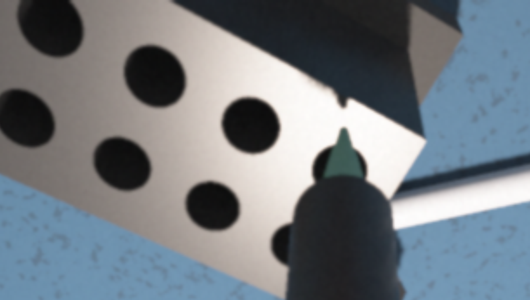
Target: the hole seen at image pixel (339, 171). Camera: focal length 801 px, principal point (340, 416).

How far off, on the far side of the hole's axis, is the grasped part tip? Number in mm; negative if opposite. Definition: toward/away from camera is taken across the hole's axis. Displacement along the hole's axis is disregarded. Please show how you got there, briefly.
Leading end at (344, 130), hole at (339, 171)
Gap along the axis ≈ 7.2 mm
Pushed straight in, it lands at (343, 117)
Its miss has a component of 53.8 px nearer to the camera
Scale that way ≈ 4.29 px/mm
Offset = 53.8 / 4.29 = 12.5 mm
Answer: -12.5
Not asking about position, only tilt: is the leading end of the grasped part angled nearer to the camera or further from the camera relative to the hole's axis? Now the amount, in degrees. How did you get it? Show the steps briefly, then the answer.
Leading end at (344, 130)
50 mm back along its center line: (342, 267)
If it were straight, that would be at (344, 254)
The difference has a component of 13.1 px further from the camera
At about 5.15 px/mm, that's 13.1 / 5.15 = 2.5 mm
Its rear end leans asin(2.5 / 50) = 3° that way, so its leading end points nearer to the camera
Answer: nearer, 3 degrees
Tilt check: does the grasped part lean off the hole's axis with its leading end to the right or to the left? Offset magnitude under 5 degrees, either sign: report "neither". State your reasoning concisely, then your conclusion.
Leading end at (344, 130)
50 mm back along its center line: (342, 267)
If it were straight, that would be at (344, 254)
The difference has a component of 2.3 px to the left
At about 5.95 px/mm, that's 2.3 / 5.95 = 0.4 mm
Its rear end leans asin(0.4 / 50) = 0° that way
Answer: neither
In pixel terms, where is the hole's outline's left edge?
(310, 171)
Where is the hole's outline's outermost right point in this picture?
(368, 171)
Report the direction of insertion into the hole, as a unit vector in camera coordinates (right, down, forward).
[0.00, -0.68, 0.74]
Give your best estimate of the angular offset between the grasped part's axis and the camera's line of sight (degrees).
26 degrees
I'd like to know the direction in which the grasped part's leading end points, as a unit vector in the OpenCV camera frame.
[0.01, -0.71, 0.70]
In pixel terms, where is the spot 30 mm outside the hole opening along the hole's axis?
(339, 237)
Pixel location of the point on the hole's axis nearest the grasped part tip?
(339, 185)
